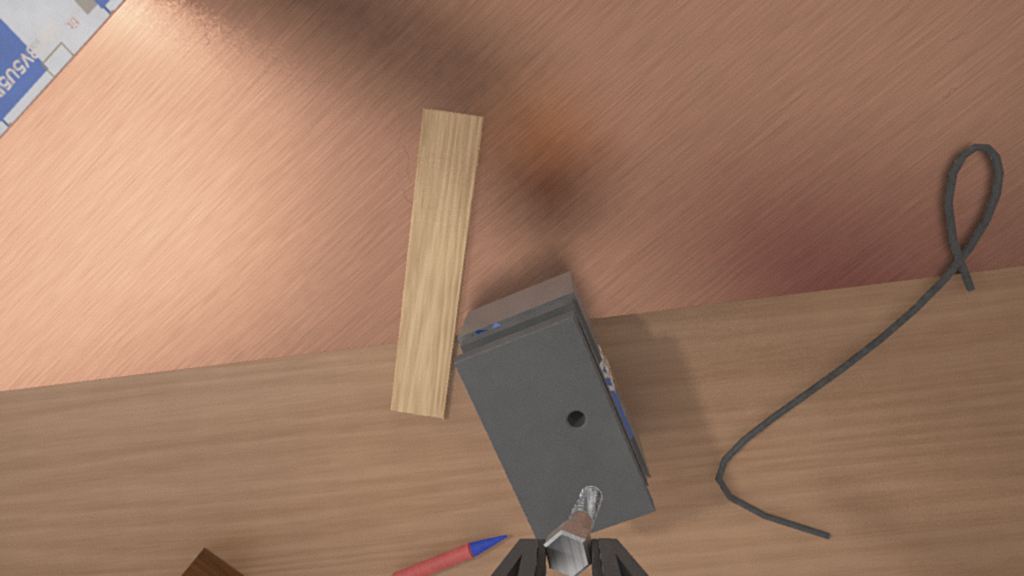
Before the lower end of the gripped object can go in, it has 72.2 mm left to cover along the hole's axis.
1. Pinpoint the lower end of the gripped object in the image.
(591, 496)
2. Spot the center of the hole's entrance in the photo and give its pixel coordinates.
(576, 420)
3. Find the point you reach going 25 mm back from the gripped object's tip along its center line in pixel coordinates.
(570, 546)
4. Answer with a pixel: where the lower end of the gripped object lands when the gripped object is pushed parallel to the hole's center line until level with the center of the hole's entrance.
(577, 376)
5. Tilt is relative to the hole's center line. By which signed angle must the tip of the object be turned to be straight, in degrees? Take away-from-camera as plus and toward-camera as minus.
-11°
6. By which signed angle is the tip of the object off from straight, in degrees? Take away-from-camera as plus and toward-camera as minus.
+11°
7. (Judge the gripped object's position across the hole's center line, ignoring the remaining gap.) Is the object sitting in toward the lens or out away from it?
in
